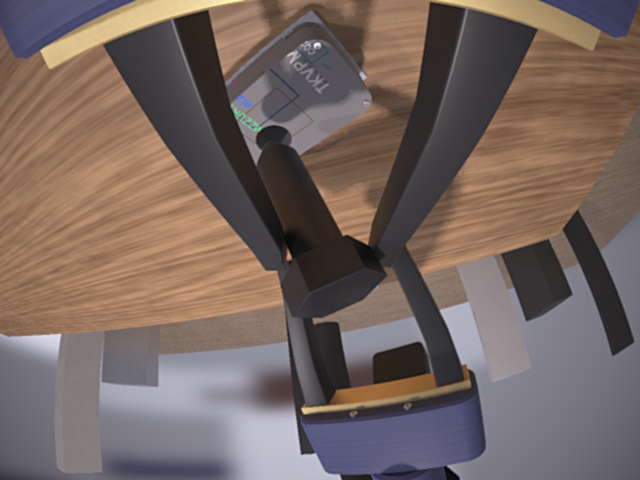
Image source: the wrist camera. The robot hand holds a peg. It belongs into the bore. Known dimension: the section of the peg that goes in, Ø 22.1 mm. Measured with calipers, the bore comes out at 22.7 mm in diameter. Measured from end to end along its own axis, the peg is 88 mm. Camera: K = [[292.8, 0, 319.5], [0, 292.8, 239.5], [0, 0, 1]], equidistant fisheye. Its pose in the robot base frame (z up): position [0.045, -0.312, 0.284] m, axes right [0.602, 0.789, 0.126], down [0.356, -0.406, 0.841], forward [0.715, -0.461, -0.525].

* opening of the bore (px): (273, 139)
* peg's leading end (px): (270, 147)
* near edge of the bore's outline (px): (273, 125)
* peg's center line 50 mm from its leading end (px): (303, 217)
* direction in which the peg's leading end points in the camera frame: [-0.38, -0.79, 0.49]
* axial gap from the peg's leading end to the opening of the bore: 24.2 mm
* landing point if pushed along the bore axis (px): (270, 121)

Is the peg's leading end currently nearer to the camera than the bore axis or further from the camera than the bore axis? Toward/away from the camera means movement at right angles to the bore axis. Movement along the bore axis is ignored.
nearer

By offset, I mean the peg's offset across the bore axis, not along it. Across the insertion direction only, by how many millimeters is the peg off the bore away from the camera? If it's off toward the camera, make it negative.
-13.8 mm

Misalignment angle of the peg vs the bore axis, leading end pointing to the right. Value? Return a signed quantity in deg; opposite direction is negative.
-15

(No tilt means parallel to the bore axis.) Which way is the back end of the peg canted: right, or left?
It's canted right.

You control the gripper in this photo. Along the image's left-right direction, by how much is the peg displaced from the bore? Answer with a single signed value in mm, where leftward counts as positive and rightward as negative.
+1.8 mm

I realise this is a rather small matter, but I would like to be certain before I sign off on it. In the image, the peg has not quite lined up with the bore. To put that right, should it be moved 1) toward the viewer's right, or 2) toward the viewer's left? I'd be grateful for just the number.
1

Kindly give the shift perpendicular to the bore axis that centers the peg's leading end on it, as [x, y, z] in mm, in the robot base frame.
[11.3, -8.1, 0.0]

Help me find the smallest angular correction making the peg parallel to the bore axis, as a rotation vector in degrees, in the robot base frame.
[12, -9, 0]

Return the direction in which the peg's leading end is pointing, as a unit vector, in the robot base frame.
[-0.16, -0.20, -0.97]

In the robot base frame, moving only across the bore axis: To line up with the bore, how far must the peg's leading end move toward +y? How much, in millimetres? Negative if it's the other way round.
-8.1
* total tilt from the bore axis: 15 deg
